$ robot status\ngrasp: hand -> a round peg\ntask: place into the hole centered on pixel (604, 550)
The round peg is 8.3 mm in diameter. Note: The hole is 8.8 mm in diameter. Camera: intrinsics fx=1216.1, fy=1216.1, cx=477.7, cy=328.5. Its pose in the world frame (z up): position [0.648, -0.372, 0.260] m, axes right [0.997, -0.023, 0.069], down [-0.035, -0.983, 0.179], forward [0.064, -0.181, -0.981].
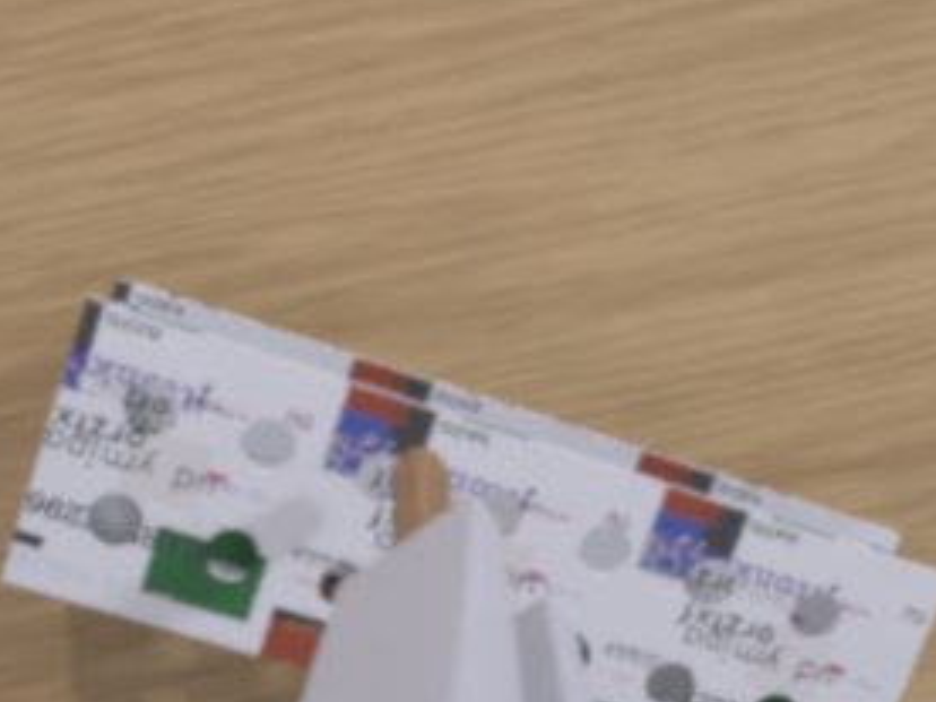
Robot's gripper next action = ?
Move the round peg 24 mm right and 26 mm away from the camera. Then guide it straight in.
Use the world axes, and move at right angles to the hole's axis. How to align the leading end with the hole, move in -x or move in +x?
+x
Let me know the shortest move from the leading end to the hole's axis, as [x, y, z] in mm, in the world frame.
[30.1, -18.5, 0.0]
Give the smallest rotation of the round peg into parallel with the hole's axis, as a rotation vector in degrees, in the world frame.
[0, 0, 0]
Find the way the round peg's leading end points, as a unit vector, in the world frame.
[-0.01, 0.00, -1.00]
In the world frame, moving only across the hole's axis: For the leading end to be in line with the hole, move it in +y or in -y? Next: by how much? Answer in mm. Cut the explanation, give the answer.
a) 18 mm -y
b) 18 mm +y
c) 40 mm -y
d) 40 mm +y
a
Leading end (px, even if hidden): (419, 472)
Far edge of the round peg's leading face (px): (426, 494)
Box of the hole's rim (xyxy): [578, 525, 630, 575]
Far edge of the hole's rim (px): (611, 574)
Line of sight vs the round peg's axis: 16.9°
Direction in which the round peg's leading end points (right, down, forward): [-0.08, -0.17, 0.98]
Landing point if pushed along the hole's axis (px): (417, 449)
